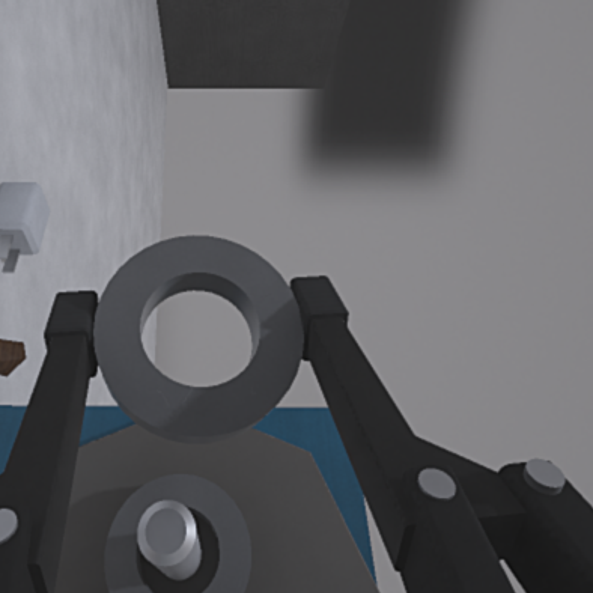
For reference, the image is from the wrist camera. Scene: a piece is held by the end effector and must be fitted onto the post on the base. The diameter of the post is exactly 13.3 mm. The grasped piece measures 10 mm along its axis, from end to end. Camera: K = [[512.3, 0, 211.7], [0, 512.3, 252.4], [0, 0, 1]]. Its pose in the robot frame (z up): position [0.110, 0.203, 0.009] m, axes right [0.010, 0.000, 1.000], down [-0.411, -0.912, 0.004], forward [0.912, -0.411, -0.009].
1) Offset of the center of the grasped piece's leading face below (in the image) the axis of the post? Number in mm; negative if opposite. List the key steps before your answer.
Leading end at [197, 341], post at [165, 530]
Gap along the axis ≈ 23.8 mm
Pushed straight on, it lands at [199, 381]
Its miss has a component of 148.6 px toward the top of the picture
Scale that way ≈ 4.27 px/mm
Offset = 148.6 / 4.27 = 34.8 mm
Answer: -34.8
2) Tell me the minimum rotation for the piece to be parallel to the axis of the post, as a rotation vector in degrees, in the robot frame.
[-5, -3, -7]
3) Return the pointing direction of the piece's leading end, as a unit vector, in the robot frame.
[0.61, -0.79, -0.10]
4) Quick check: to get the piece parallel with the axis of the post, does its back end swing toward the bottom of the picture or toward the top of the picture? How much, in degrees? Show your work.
Leading end at [197, 341]
10 mm back along its center line: [200, 326]
If it were straight, that would be at [195, 320]
The difference has a component of 5.6 px toward the bottom of the picture
At about 4.3 px/mm, that's 5.6 / 4.3 = 1.3 mm
Its back end leans asin(1.3 / 10) = 7° that way, so its leading end points toward the top of the picture
Answer: Up, 7°
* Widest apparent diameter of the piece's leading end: 194 px
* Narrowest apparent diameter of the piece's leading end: 186 px
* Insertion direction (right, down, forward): [0.00, 0.58, 0.82]
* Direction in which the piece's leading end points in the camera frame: [-0.10, 0.46, 0.88]
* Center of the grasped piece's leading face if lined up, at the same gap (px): [155, 513]
